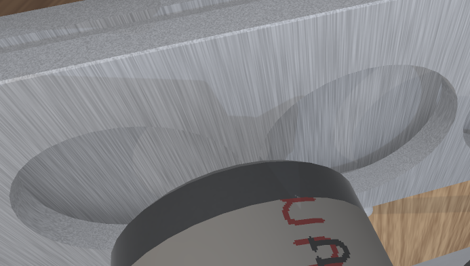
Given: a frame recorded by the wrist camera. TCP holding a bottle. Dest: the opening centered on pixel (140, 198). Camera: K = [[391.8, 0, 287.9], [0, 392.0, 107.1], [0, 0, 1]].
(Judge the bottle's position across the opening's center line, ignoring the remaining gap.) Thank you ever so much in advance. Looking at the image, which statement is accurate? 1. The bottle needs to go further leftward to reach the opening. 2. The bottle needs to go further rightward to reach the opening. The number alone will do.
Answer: 1
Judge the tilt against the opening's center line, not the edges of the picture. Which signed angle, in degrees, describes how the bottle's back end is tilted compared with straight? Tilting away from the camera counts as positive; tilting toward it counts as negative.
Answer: -3°
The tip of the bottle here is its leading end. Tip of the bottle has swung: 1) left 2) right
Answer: 1
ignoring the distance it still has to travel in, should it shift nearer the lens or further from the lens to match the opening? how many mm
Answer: further from the lens, 10.6 mm
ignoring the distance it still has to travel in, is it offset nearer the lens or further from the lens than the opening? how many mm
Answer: nearer the lens, 10.6 mm
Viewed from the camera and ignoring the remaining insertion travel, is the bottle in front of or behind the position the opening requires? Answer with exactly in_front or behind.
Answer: in_front
